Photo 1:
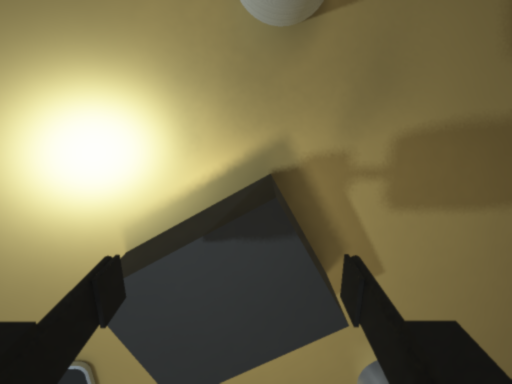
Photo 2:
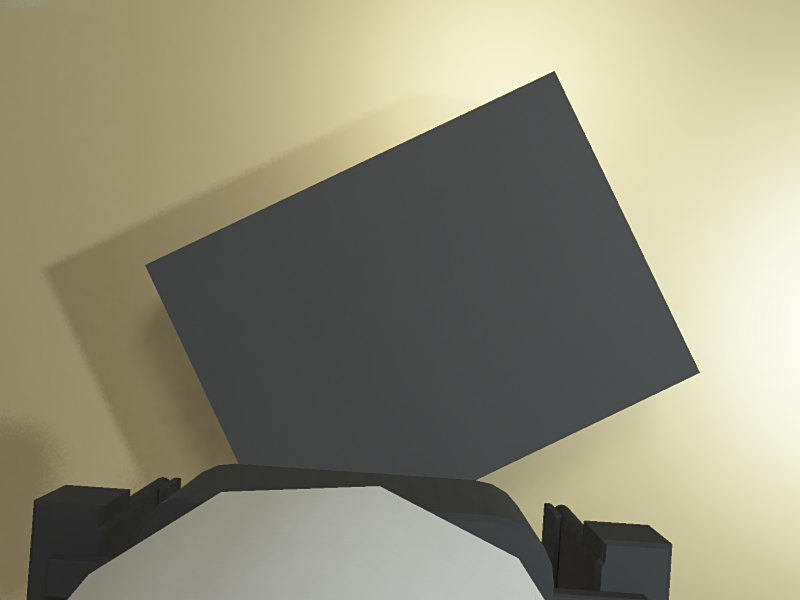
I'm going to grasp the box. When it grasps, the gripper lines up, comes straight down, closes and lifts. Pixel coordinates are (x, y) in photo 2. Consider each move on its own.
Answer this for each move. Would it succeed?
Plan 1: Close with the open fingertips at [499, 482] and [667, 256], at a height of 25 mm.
No.
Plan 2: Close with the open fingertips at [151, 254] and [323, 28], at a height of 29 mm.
No.
